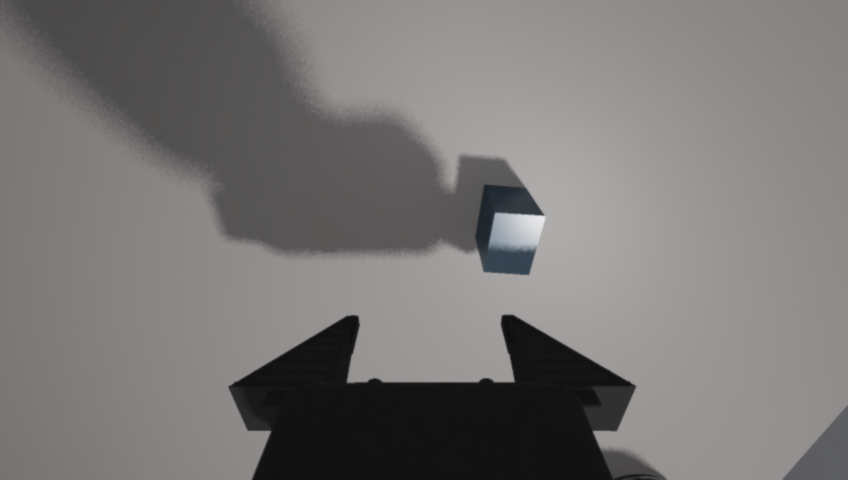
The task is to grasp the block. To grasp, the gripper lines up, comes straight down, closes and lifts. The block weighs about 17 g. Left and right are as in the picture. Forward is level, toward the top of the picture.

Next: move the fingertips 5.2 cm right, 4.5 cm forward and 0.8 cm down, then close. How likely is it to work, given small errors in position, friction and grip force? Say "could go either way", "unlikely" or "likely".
could go either way
